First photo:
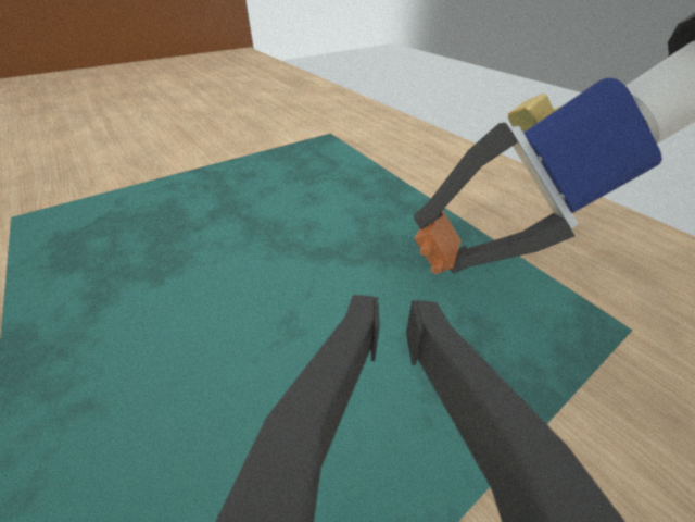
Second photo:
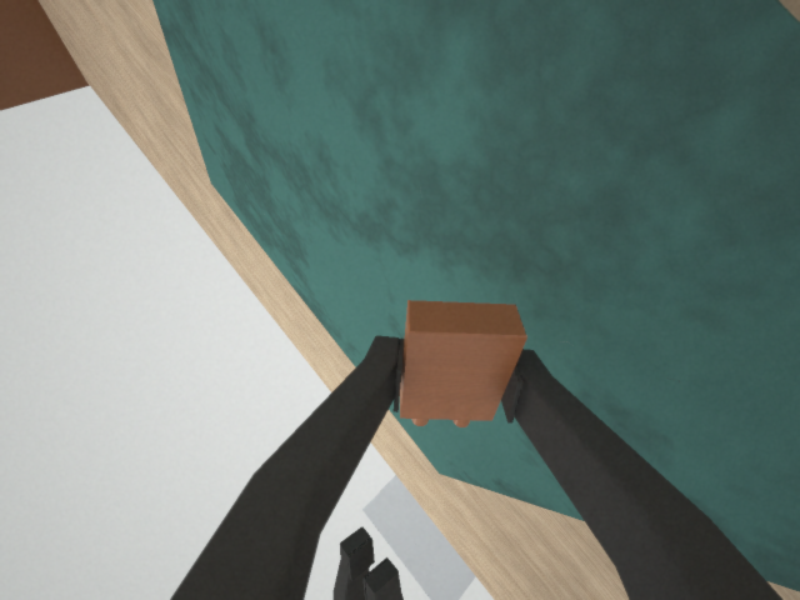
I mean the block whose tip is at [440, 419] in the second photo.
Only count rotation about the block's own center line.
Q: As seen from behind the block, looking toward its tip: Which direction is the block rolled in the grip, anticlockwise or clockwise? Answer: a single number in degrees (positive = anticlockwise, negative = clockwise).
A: 4
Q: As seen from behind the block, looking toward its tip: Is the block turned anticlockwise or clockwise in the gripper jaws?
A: anticlockwise
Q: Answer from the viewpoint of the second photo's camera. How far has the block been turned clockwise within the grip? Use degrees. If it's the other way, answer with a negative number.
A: -4
